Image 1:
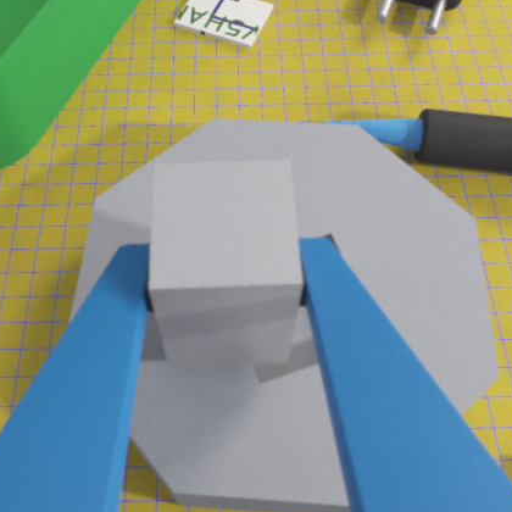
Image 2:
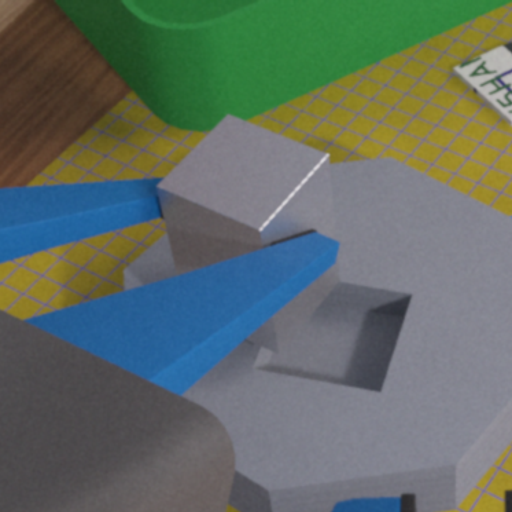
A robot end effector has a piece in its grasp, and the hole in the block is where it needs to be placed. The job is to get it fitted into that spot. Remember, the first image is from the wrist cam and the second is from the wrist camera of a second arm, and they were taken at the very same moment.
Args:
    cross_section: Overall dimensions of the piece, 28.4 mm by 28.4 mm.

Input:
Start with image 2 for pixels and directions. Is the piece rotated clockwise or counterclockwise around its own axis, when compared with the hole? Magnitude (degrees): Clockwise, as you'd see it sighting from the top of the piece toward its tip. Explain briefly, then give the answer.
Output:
Across its tip, its midline runs from (217, 275) to (310, 316)
Matched to the hole, that would run from (210, 286) to (316, 305)
So it's rolled about 16° clockwise
So: 16° clockwise

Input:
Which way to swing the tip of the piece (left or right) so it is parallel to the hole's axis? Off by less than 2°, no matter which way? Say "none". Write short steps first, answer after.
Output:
Tip at (263, 296)
30 mm back along its center line: (250, 212)
If it were straight, that would be at (250, 212)
The difference has a component of 0.0 px left
At about 4.22 px/mm, that's 0.0 / 4.22 = 0.0 mm
Its top leans asin(0.0 / 30) = 0° that way
So: none

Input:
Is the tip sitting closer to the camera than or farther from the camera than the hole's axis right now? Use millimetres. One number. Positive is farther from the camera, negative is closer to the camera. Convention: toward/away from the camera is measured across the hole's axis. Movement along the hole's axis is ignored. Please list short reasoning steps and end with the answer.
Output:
Image 2: tip at (263, 296), hole at (334, 330)
Image 1: tip at (226, 309), hole at (297, 303)
Let g be the gap along the axis, d the offset away from image 2's camera, and s the offset to the right in image 2
s ≈ -16.9 mm
In image 2 it looks 10.5 mm out along the axis: 0.65 g + 0.76 d + 0.03 s = 10.5
In image 1 it looks -17.1 mm across the axis (right is positive): -0.8 d + 0.6 s = -17.1
Solving: g = 6.8 mm, d = 8.7 mm
So: 8.7
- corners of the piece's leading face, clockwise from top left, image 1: (170, 260), (278, 256), (287, 362), (169, 366)
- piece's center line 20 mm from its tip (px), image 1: (225, 274)
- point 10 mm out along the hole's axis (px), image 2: (331, 305)
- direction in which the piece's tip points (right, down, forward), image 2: [-0.02, 0.61, 0.79]
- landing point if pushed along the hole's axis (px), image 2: (266, 313)
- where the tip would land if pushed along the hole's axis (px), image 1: (226, 319)

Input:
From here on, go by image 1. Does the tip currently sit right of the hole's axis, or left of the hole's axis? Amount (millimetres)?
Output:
18.0 mm left

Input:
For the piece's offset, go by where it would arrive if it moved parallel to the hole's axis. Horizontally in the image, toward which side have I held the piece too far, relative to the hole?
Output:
The left.
